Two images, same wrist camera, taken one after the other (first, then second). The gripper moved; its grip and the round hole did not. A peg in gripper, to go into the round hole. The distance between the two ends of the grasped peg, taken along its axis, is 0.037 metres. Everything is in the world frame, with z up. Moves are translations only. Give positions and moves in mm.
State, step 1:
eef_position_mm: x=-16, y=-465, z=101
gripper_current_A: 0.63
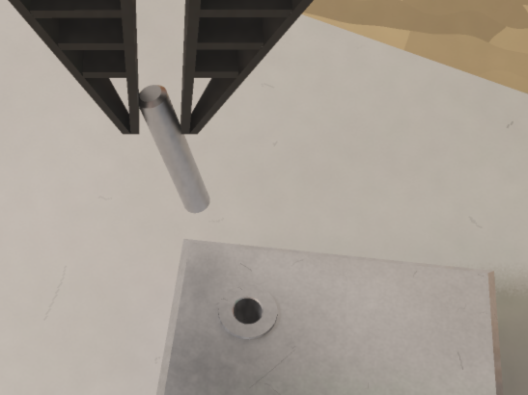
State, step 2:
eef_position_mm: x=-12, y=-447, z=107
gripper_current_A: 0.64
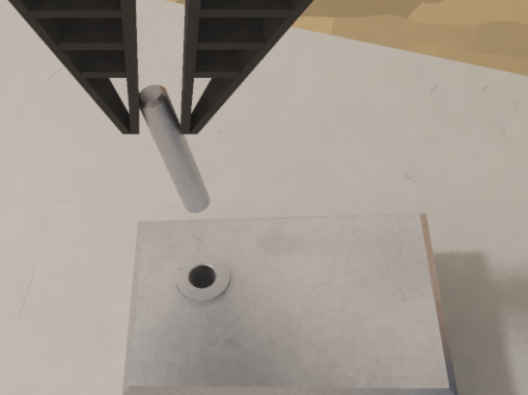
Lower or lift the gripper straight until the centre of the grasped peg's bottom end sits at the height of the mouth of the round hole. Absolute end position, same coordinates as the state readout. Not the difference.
x=-12, y=-447, z=90

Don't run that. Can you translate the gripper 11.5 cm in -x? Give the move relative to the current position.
x=-115, y=0, z=0
